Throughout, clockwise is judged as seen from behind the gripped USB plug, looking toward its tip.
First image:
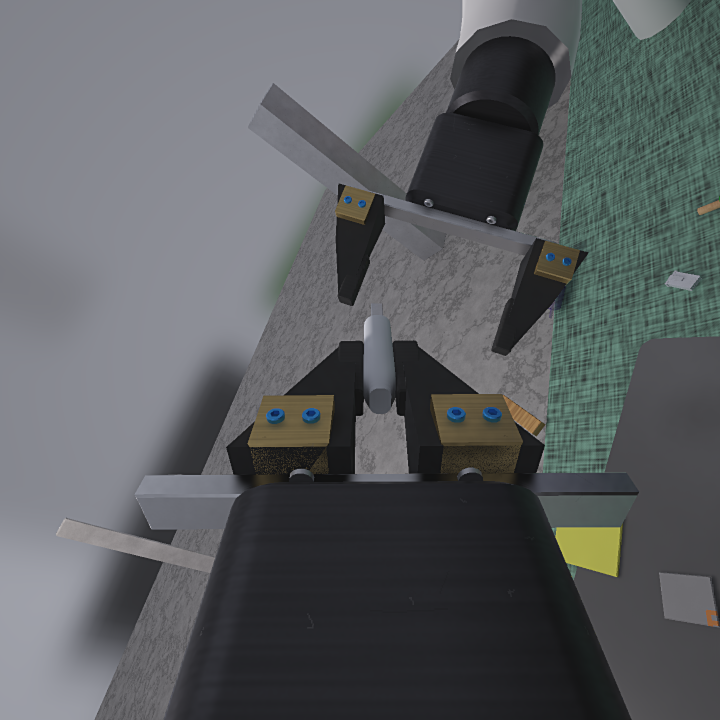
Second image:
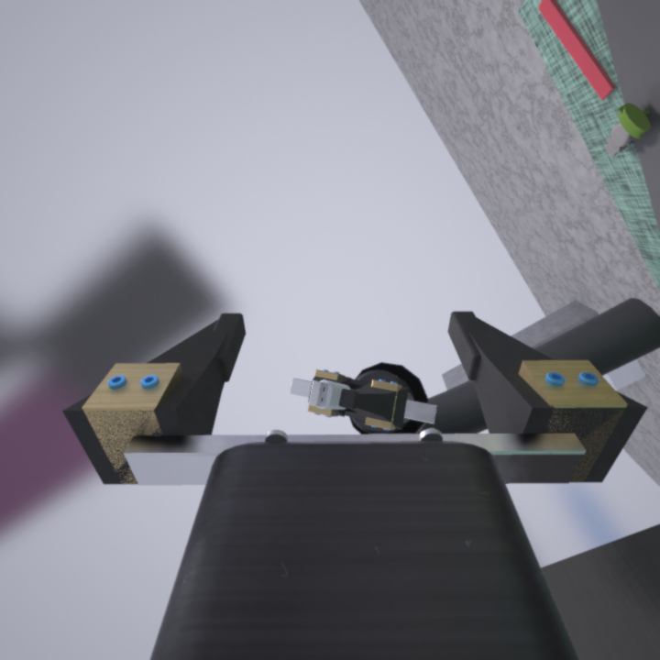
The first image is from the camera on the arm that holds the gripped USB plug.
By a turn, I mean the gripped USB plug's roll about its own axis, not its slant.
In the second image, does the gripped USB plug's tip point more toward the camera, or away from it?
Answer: Toward
